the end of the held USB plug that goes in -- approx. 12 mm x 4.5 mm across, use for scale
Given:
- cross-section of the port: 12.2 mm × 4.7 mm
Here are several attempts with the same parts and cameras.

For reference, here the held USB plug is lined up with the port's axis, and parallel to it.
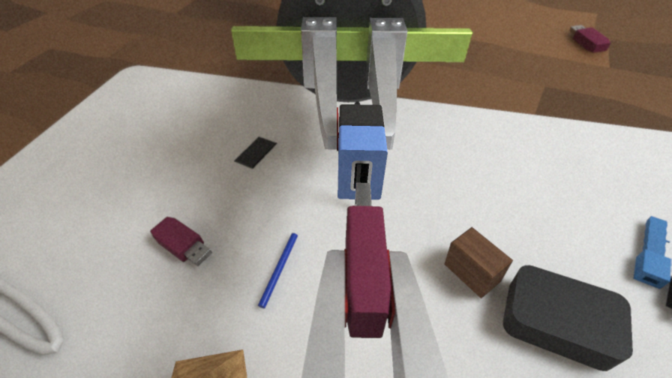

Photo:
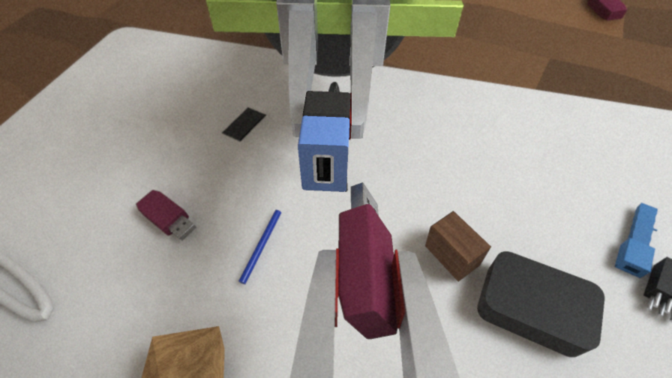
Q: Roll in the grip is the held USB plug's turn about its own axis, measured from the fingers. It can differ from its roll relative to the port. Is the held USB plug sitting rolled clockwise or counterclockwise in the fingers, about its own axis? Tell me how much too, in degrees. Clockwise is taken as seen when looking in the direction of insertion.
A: counterclockwise, 29 degrees

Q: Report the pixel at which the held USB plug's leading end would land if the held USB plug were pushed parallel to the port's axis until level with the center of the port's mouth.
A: [364, 177]

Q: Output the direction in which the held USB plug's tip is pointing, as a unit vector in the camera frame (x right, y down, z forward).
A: [0.02, -0.72, 0.70]

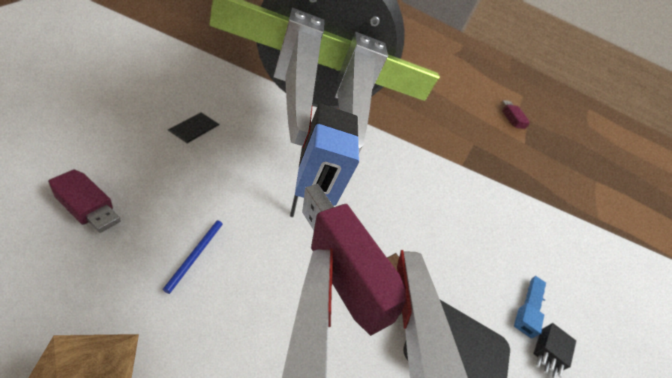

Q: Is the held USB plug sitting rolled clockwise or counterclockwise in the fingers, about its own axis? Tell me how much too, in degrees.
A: clockwise, 9 degrees

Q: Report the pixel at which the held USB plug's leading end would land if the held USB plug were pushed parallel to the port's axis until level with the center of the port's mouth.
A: [312, 174]

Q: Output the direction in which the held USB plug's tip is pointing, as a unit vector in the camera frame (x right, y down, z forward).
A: [-0.50, -0.68, 0.54]

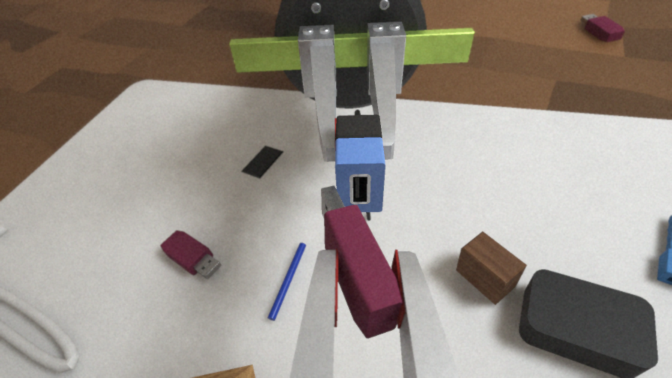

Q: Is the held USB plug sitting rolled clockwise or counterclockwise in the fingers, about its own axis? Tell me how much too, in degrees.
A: 0 degrees

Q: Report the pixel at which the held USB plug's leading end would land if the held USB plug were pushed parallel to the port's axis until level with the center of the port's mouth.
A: [328, 188]

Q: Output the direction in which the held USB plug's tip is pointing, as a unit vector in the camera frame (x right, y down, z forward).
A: [-0.33, -0.66, 0.67]

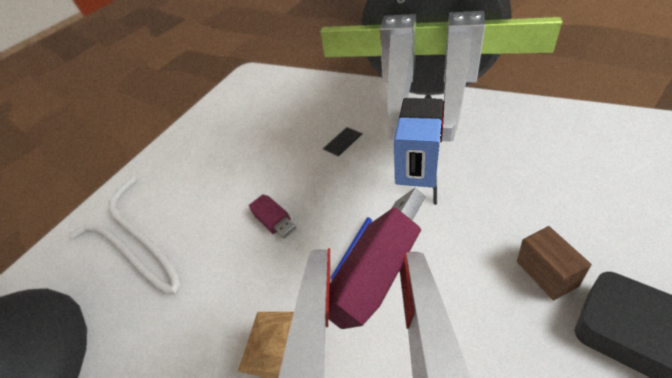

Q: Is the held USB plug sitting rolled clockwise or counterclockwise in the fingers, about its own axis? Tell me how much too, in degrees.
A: clockwise, 24 degrees

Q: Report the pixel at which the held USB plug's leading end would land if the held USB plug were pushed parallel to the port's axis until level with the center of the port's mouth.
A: [418, 148]

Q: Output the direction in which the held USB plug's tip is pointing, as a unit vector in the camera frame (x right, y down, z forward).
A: [0.52, -0.67, 0.53]

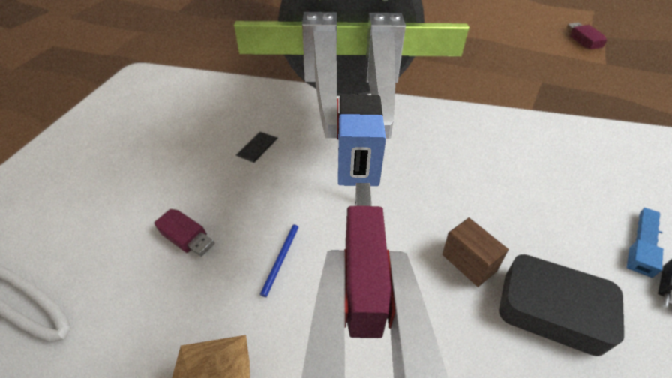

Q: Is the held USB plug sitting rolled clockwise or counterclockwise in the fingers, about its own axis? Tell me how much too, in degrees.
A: 0 degrees

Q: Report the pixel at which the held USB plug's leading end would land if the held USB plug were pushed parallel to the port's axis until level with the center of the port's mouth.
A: [360, 163]

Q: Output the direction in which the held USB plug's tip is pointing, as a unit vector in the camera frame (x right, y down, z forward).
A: [0.02, -0.71, 0.70]

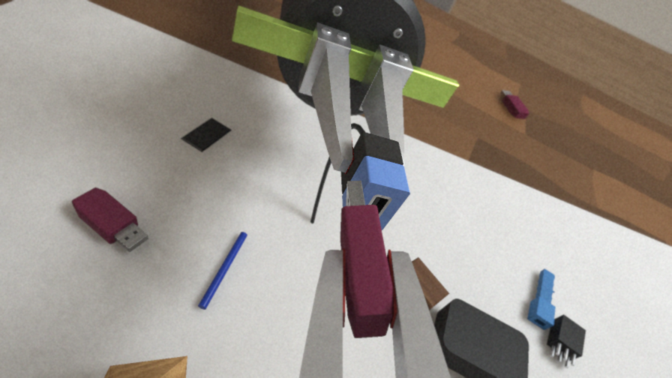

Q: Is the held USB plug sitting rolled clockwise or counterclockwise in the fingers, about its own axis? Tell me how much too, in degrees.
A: 0 degrees

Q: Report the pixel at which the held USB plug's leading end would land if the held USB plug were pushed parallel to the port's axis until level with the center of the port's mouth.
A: [352, 186]

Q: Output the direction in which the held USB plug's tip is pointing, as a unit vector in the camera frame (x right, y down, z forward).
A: [-0.07, -0.74, 0.66]

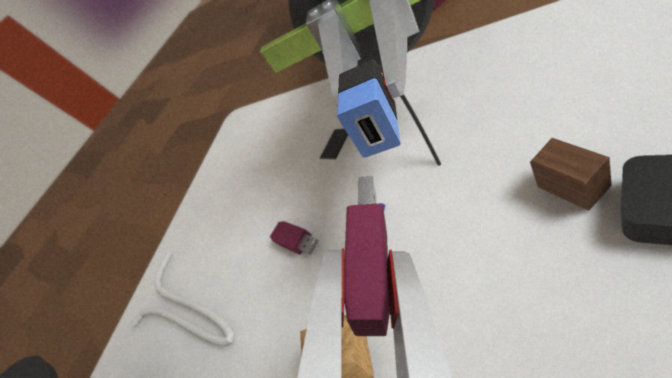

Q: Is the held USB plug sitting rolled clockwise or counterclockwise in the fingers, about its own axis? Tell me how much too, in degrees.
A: counterclockwise, 11 degrees

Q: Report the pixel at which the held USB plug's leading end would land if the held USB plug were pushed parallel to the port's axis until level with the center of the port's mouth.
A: [365, 132]

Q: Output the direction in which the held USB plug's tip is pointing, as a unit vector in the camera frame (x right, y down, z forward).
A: [0.05, -0.81, 0.59]
